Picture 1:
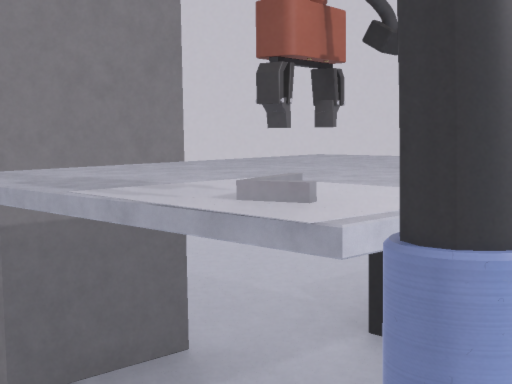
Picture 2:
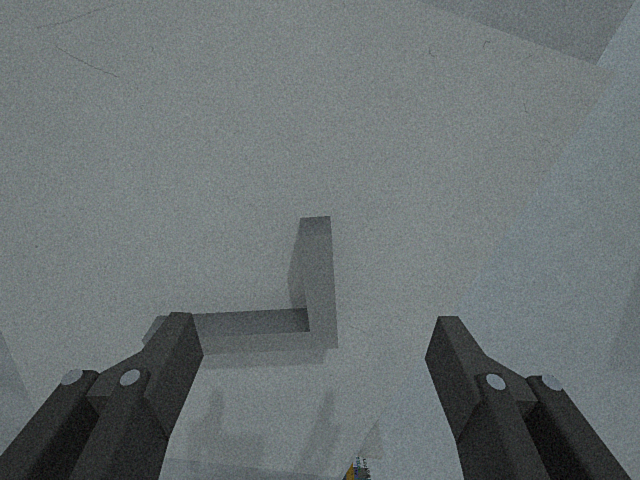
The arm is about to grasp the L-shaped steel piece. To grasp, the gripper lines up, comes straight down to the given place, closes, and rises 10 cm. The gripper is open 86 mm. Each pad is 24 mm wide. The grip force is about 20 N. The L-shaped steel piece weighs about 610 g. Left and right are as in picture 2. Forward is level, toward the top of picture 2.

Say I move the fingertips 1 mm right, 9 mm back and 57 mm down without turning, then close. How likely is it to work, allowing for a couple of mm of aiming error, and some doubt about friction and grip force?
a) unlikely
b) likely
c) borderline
c

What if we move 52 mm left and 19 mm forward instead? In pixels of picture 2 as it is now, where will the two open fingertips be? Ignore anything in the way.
(29, 296) and (287, 300)

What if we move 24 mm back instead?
(211, 376) and (419, 378)

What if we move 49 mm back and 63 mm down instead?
(250, 308) and (383, 310)

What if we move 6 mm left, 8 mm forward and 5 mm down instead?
(180, 309) and (413, 312)

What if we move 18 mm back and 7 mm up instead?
(201, 383) and (427, 386)

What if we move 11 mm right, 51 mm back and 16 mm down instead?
(252, 380) and (421, 381)
